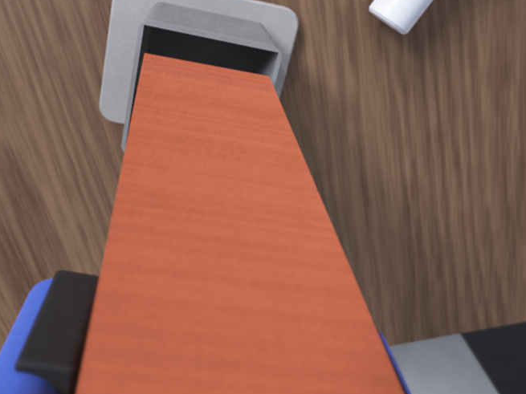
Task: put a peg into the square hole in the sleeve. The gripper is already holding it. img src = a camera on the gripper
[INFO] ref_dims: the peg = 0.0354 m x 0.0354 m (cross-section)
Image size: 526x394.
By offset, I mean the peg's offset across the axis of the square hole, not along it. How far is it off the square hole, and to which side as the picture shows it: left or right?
0.8 mm to the left
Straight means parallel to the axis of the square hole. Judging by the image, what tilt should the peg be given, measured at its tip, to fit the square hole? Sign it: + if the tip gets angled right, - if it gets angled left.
2°
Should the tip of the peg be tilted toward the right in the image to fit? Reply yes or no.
yes
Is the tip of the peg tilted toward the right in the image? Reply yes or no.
no
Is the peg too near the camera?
No
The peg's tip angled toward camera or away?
toward
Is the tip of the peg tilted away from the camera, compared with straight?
No
